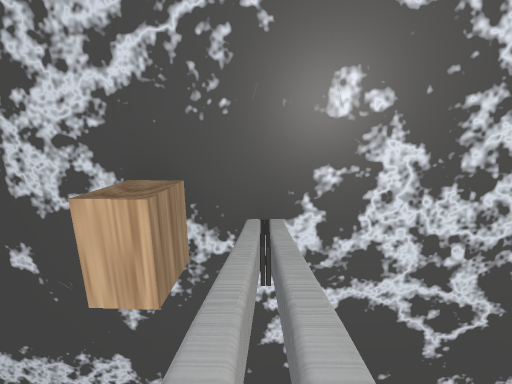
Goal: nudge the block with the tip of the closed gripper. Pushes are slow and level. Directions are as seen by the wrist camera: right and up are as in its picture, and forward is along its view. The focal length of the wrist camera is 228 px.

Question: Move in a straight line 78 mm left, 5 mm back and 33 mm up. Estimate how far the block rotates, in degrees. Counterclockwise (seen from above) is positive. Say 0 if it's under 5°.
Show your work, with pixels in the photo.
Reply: The push goes from [265, 234] to [139, 182].
In the photo, it goes mostly left.
The center of mass is at [142, 236]. Projected to the push's height, it's at [155, 225].
The push's line passes above the center of mass.
Pushing left, above the center of mass, turns it counterclockwise.
Answer: 51

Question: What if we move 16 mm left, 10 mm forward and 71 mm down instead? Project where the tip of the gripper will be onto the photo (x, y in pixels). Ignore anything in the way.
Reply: [240, 335]
